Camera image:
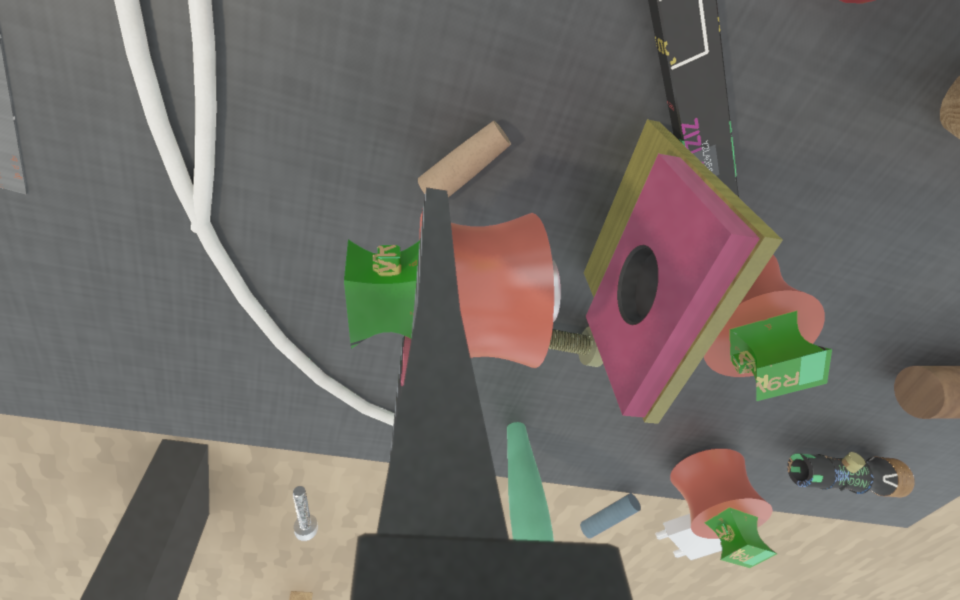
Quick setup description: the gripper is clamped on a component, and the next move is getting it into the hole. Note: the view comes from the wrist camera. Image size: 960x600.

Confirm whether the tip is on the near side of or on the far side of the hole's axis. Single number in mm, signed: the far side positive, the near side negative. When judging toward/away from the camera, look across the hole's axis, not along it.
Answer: -1.6
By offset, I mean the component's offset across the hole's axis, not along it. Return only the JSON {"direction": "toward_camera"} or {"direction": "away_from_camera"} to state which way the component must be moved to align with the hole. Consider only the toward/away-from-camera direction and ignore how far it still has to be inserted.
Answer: {"direction": "away_from_camera"}
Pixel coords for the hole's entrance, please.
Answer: (636, 285)
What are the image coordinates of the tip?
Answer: (549, 290)
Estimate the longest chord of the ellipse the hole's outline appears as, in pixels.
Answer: 75 px
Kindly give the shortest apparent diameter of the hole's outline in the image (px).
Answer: 37 px
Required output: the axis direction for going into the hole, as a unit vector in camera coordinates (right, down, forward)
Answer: [0.98, 0.12, 0.16]
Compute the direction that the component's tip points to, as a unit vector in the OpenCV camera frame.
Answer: [0.99, -0.02, 0.15]
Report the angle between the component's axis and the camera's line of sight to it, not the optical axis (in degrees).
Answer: 72 degrees
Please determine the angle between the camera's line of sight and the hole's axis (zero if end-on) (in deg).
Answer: 62 degrees
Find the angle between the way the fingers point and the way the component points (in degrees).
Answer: 85 degrees
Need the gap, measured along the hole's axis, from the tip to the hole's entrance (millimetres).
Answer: 29.2 mm
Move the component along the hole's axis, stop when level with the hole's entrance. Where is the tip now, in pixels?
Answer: (636, 301)
